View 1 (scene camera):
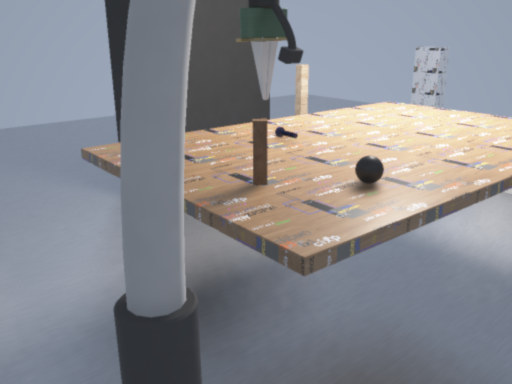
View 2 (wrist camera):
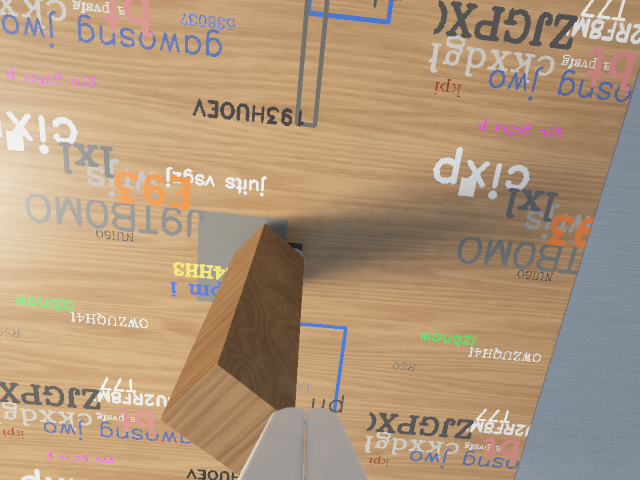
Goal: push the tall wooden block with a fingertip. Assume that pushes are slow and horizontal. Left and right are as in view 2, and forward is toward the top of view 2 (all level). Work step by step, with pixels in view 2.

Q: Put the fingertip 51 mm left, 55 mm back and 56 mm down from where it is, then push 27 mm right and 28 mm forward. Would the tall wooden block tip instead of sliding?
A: Center of mass: (254, 313)
Path: (151, 440) to (231, 364)
The push is 119 mm up, and the edge of the base is 14 mm past the center of mass.
Tipping takes table friction over about 0.1, and most tables have more.
Answer: Yes
